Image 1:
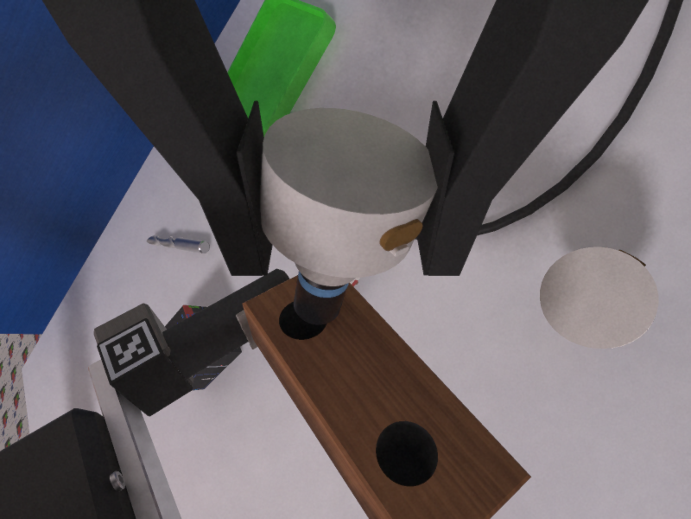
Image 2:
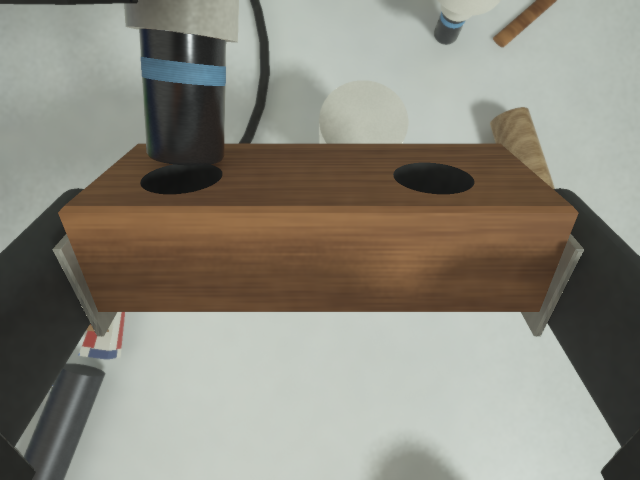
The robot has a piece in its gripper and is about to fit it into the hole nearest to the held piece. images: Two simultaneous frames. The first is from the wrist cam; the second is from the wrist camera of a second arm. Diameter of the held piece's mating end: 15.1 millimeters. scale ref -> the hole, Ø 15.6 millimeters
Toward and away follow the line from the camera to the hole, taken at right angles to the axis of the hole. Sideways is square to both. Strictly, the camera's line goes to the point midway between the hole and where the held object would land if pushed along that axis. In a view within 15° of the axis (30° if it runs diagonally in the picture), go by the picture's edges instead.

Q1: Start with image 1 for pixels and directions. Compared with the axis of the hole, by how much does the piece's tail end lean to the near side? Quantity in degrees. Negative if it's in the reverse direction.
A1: +2
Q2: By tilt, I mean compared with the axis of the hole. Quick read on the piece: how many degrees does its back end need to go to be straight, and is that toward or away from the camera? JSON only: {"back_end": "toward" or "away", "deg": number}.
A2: {"back_end": "away", "deg": 2}
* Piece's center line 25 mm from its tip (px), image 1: (329, 253)
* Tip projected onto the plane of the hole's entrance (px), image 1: (317, 309)
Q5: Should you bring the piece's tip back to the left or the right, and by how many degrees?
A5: The right, 11°
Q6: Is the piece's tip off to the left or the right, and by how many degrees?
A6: The left, 11°
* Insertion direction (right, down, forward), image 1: [0.00, 0.68, 0.73]
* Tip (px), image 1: (316, 305)
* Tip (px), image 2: (186, 156)
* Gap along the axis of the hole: 2 mm
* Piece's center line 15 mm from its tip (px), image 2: (184, 78)
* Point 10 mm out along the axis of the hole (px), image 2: (172, 126)
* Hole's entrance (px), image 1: (303, 318)
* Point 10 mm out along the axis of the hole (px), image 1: (300, 299)
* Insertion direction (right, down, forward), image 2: [0.00, 0.84, 0.54]
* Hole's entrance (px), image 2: (182, 177)
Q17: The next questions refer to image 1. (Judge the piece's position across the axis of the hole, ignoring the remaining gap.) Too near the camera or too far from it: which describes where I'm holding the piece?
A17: Too far from it.
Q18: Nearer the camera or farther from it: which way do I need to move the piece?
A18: Nearer the camera.
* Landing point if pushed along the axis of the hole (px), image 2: (188, 166)
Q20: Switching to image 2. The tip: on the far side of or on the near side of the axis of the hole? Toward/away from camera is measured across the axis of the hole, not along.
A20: Far side
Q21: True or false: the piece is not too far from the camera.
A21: False
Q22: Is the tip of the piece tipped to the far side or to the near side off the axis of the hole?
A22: Near side
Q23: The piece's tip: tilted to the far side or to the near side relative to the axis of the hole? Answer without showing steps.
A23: Near side
